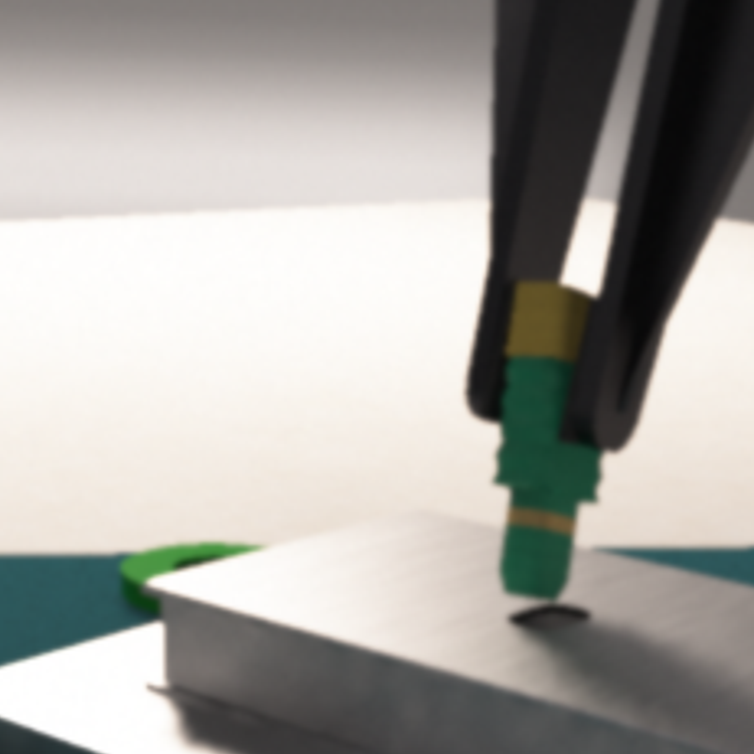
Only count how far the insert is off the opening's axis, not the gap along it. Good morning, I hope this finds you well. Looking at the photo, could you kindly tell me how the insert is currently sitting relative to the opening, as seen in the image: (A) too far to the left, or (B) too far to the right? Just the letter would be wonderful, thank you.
A
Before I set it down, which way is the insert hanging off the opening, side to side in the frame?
Left
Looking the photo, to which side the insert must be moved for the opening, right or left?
Right
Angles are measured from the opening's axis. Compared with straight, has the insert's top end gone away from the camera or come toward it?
Away
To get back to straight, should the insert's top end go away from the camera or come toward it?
Toward
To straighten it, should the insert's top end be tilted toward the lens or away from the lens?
Toward the lens, 19 degrees.
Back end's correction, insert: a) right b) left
b
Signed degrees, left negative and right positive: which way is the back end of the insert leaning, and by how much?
+5°
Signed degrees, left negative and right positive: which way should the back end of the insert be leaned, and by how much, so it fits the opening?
-5°
